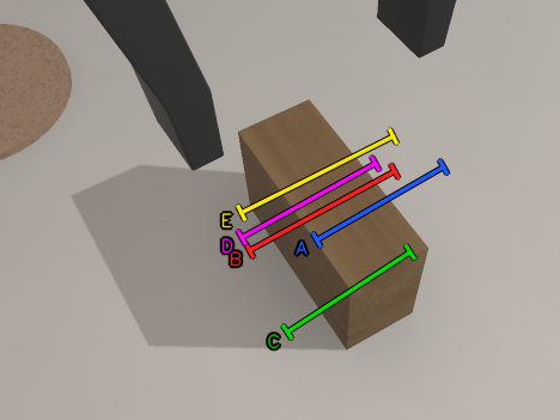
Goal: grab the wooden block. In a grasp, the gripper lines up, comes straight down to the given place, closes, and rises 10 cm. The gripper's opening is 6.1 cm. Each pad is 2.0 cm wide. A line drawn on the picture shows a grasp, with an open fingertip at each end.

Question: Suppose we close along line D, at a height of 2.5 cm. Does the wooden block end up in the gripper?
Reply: Yes.
